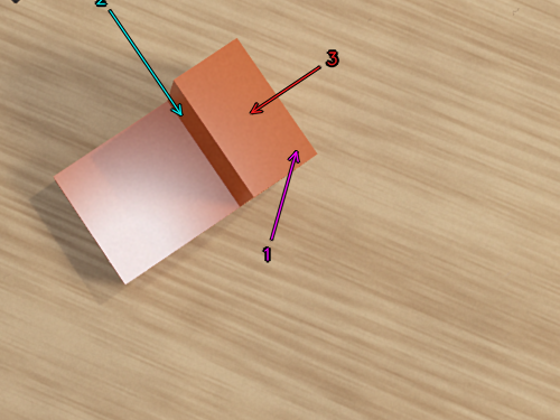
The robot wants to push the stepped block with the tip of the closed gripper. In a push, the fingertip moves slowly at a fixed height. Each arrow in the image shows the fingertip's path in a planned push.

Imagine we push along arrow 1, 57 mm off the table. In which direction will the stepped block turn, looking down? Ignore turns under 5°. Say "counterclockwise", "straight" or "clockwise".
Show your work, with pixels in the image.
The push goes from (271, 239) to (296, 152).
In the image, it goes mostly up.
The center of mass is at (205, 151). Projected to the push's height, it's at (211, 141).
The push's line passes right of the center of mass.
Pushing up, right of the center of mass, turns it counterclockwise.
Answer: counterclockwise
